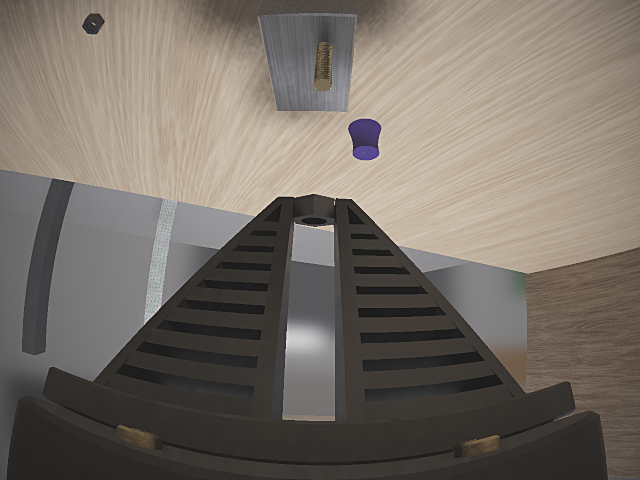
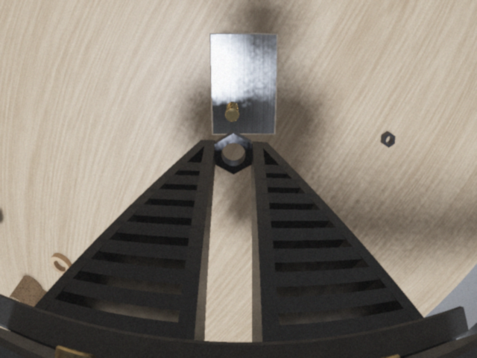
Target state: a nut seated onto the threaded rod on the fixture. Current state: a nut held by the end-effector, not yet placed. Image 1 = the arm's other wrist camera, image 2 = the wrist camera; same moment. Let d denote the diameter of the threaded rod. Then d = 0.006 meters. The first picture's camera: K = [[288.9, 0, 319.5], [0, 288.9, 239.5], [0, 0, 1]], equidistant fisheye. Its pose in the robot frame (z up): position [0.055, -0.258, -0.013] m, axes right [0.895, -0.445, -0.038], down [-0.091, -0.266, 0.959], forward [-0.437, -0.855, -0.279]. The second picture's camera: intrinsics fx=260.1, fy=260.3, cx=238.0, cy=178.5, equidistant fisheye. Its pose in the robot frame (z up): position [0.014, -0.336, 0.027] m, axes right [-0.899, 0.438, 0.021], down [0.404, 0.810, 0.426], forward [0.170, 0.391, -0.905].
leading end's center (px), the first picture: (314, 201)
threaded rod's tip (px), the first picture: (322, 85)
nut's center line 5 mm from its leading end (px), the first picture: (314, 220)
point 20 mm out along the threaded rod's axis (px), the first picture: (320, 133)
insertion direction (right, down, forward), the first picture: [0.04, -0.96, 0.28]
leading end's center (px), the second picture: (233, 149)
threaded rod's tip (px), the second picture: (232, 115)
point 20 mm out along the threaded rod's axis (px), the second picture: (231, 125)
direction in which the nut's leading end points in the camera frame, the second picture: [-0.01, -0.36, 0.93]
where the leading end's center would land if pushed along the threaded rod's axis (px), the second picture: (233, 118)
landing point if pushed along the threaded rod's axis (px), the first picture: (321, 82)
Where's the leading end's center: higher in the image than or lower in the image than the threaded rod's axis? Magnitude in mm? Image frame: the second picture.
1.5 mm lower
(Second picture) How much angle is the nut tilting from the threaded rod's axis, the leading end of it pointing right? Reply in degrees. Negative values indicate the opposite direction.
1
